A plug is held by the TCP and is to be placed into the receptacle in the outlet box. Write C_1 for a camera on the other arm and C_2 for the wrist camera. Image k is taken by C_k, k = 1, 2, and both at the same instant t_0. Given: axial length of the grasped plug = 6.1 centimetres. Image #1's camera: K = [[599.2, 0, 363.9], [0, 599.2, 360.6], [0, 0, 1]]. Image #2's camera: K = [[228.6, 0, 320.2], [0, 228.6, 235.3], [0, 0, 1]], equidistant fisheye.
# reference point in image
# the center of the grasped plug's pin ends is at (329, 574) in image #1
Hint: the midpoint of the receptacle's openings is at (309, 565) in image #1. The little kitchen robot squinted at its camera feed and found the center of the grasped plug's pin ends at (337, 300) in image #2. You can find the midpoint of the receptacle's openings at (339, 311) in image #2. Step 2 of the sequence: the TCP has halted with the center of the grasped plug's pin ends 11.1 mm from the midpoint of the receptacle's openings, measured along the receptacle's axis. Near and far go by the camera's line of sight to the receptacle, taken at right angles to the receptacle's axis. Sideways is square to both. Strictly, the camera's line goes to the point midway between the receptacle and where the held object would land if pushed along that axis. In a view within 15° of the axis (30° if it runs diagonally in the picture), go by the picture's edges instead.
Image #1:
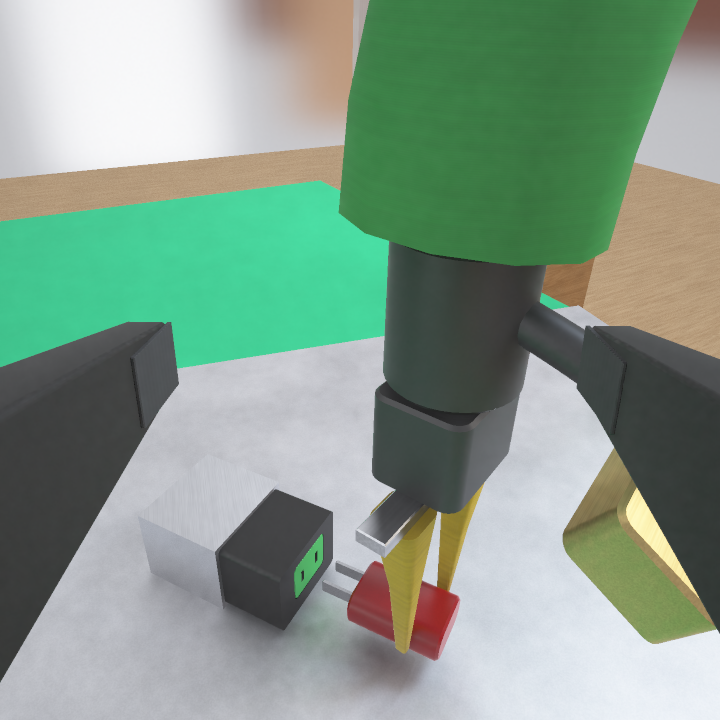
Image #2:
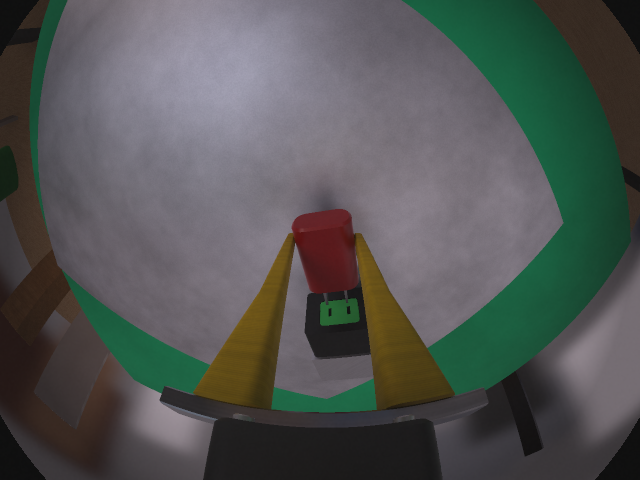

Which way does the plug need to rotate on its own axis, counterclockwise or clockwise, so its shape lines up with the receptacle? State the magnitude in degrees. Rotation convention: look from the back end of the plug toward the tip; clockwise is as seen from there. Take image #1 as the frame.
0°
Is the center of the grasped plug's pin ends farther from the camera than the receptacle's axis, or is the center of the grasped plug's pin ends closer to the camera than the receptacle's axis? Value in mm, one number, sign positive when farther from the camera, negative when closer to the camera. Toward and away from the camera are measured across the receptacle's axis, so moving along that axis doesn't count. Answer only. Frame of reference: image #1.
0
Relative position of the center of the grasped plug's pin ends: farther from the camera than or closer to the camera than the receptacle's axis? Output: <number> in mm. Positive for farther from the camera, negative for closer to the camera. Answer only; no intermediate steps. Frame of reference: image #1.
0
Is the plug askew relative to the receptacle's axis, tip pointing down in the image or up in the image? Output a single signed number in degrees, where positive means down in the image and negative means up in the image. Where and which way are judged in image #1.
0
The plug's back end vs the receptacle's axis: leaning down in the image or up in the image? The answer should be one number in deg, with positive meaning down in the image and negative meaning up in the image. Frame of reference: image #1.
0
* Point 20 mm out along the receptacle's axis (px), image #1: (345, 582)
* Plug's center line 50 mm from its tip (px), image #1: (427, 618)
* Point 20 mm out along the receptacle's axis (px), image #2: (335, 291)
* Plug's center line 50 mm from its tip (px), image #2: (324, 236)
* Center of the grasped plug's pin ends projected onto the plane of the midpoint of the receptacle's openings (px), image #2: (339, 311)
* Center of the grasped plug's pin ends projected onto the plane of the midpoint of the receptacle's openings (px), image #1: (309, 565)
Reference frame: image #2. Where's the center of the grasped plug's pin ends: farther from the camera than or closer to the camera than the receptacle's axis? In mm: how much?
0 mm
